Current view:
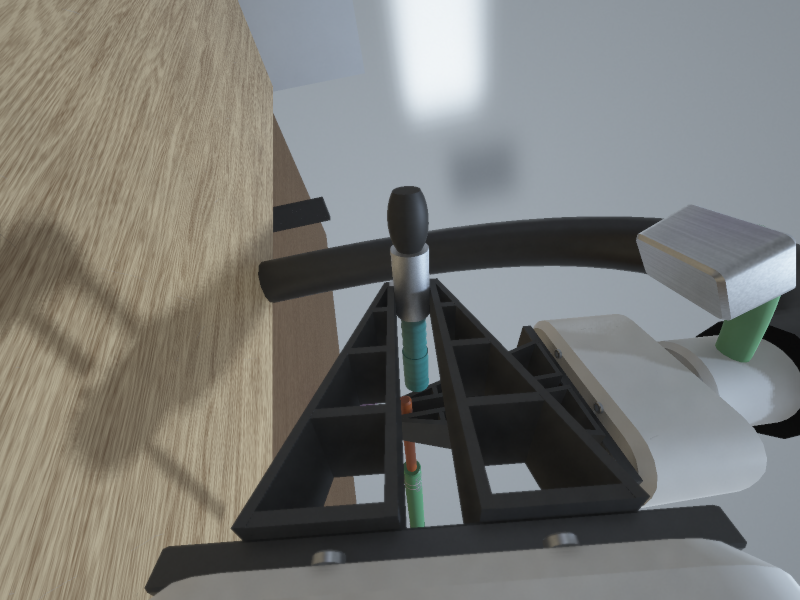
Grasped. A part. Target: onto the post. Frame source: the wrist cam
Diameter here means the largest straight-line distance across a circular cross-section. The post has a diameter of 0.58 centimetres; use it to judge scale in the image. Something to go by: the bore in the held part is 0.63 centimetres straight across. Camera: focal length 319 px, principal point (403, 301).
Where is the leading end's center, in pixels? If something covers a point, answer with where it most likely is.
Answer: (416, 382)
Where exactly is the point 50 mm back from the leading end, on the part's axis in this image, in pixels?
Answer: (412, 297)
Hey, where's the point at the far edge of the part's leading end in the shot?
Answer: (415, 373)
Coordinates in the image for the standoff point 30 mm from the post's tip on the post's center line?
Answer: (400, 353)
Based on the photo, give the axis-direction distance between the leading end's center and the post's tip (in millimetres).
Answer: 2.0 mm
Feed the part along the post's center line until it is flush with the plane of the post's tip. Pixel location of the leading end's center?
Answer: (417, 385)
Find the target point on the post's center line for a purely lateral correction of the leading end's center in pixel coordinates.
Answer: (404, 396)
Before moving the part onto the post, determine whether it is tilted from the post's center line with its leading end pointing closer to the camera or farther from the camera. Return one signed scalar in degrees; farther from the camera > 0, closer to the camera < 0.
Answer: 0
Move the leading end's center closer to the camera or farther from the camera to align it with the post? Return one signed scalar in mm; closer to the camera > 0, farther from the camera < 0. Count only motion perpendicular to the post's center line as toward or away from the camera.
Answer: 7.7
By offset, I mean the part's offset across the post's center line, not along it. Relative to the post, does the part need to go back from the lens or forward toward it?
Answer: Forward toward the lens, 7.7 mm.
